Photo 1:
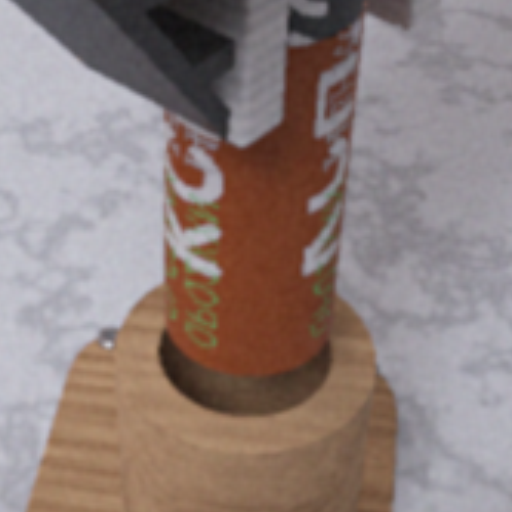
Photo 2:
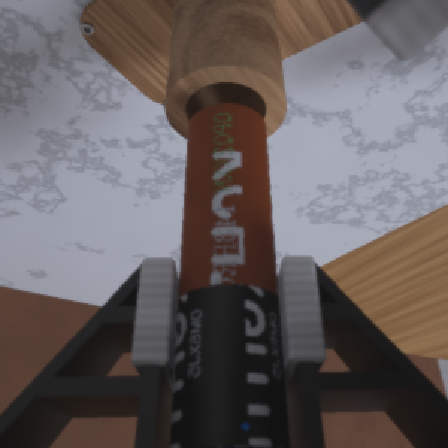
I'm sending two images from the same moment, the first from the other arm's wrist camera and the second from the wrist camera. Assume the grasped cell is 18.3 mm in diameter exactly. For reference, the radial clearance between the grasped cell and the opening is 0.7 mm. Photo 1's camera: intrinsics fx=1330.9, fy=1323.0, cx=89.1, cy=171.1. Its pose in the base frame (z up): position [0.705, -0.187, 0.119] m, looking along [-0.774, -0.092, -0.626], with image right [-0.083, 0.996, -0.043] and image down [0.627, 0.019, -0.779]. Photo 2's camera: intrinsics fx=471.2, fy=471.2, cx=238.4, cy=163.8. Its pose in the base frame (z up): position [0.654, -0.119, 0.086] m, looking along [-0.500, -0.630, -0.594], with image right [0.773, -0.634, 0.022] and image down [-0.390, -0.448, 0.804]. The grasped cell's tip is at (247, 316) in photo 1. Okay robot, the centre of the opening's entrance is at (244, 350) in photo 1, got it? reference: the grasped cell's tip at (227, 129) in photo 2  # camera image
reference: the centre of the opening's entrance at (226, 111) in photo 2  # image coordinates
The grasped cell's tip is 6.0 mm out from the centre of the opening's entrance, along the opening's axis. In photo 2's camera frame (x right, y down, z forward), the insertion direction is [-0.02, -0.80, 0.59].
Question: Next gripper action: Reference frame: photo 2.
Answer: It's lined up and straight, so push it straight in.
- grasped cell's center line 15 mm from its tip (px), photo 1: (252, 214)
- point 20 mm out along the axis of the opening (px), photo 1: (250, 217)
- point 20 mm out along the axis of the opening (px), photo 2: (226, 180)
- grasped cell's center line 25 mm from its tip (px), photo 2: (228, 223)
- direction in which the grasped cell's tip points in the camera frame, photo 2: [-0.02, -0.80, 0.60]
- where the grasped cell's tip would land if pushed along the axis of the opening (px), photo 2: (227, 110)
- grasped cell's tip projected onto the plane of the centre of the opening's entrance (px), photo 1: (245, 354)
